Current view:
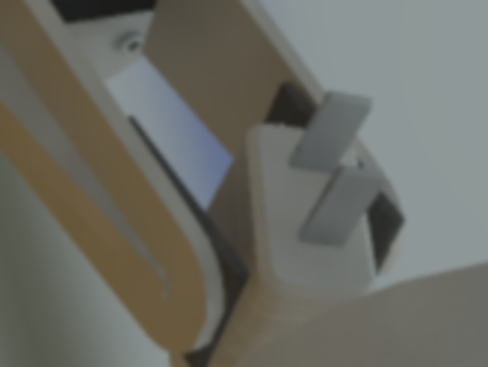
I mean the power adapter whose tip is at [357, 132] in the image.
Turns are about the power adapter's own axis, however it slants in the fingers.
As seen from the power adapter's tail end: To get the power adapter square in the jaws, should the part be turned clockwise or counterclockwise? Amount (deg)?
clockwise, 27°

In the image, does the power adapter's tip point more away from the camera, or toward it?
toward

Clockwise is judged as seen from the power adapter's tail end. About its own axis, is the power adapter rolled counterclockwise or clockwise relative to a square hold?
counterclockwise

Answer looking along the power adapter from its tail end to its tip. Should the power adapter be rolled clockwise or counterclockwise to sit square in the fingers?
clockwise
